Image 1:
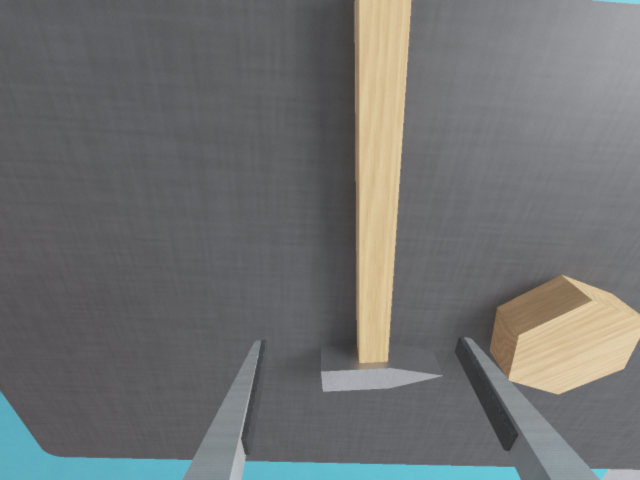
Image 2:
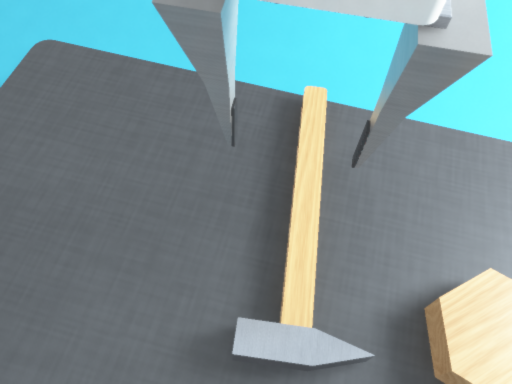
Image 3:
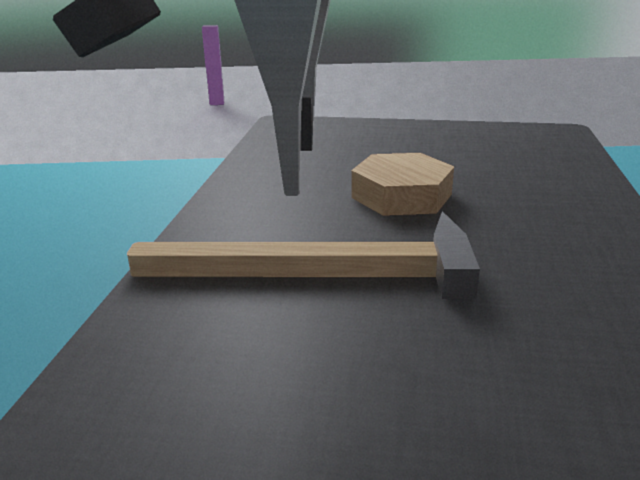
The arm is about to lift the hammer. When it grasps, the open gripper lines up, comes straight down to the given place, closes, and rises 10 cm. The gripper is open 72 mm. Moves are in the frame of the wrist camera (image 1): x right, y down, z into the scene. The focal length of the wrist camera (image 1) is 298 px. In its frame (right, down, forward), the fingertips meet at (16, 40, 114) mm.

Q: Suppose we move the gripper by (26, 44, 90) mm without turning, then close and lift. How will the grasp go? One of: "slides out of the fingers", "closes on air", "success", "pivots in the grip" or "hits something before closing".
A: closes on air
